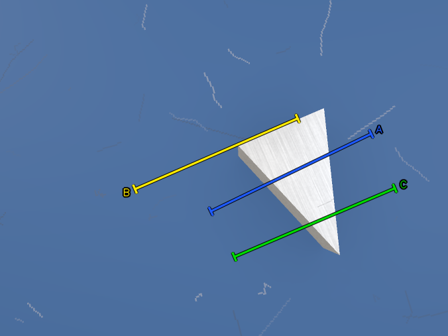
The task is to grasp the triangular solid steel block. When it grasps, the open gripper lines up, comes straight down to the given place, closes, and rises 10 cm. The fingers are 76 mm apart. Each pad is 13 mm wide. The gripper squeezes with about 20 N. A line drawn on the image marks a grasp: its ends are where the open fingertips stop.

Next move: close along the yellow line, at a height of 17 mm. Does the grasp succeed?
No
